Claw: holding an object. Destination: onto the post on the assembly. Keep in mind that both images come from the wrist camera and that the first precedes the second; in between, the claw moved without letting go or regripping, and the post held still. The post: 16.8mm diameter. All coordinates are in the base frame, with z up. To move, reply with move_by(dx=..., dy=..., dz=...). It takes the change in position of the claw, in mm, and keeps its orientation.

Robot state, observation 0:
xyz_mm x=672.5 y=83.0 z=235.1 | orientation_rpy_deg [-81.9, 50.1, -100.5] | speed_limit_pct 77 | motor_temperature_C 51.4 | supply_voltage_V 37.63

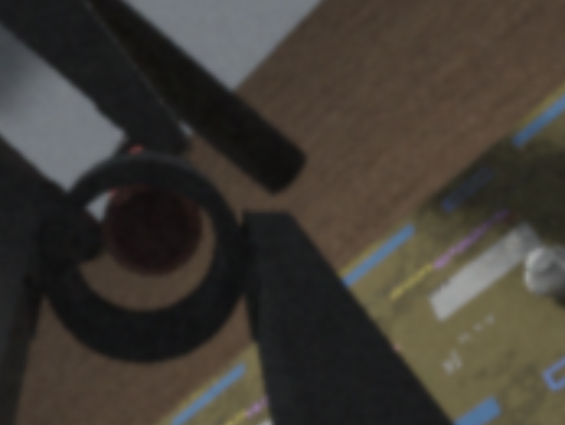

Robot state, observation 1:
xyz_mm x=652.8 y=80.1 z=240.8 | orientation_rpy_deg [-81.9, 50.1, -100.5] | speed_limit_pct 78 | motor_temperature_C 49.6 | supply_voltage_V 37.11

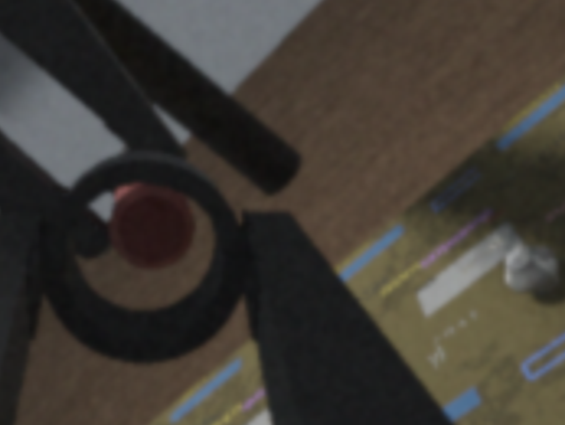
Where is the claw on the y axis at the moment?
80.1
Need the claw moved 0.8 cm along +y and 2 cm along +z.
move_by(dx=0.0, dy=8.0, dz=20.0)
